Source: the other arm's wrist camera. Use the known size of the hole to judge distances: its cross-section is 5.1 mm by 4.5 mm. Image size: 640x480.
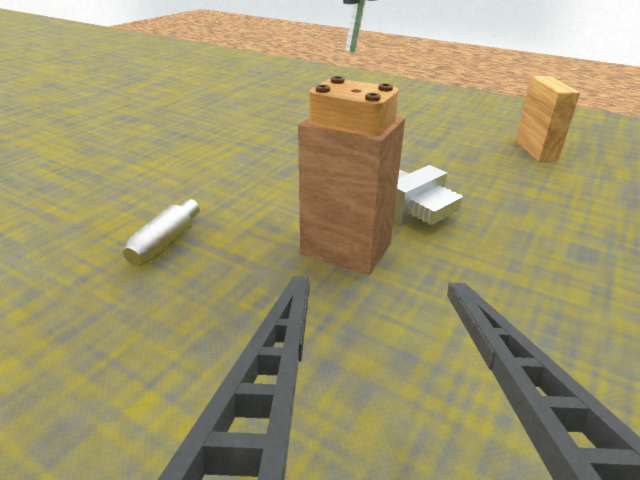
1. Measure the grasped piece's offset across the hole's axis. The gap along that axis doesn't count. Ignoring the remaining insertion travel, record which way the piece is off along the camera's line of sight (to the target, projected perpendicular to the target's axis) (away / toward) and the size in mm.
Toward, 2.1 mm
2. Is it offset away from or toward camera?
Toward
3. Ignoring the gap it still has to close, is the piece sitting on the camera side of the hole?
Yes
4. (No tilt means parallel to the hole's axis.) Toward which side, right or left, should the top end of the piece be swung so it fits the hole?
left
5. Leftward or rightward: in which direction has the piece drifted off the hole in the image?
Leftward
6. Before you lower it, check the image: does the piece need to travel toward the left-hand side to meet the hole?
No
